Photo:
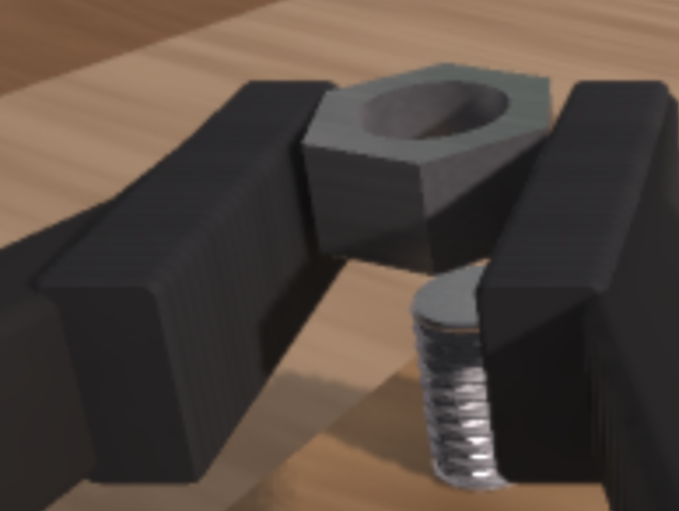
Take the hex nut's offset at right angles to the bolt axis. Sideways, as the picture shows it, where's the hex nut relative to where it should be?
Too far left

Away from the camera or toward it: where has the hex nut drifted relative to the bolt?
Toward it

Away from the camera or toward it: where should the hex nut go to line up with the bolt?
Away from it
